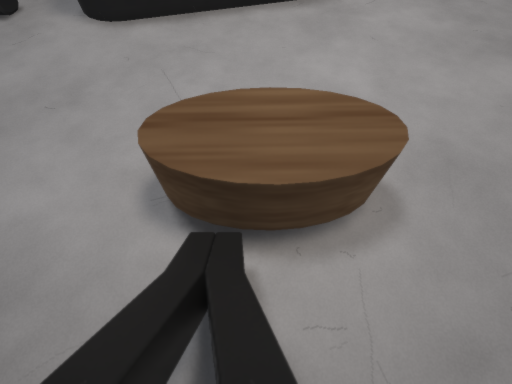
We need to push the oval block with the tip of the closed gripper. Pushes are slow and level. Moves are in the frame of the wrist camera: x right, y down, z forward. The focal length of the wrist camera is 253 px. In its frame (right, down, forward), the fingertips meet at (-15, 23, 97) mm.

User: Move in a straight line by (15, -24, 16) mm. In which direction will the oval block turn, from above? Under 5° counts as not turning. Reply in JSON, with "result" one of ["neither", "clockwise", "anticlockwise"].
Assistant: {"result": "neither"}

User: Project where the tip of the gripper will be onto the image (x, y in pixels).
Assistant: (256, 188)

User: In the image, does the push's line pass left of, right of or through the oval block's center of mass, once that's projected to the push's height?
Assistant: Through it

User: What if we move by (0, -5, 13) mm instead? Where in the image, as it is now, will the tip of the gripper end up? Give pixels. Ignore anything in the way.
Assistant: (221, 233)

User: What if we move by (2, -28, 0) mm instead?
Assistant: (222, 178)

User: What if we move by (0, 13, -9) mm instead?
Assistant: (212, 294)

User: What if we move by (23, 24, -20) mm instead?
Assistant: (280, 346)

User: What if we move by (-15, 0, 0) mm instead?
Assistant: (177, 250)
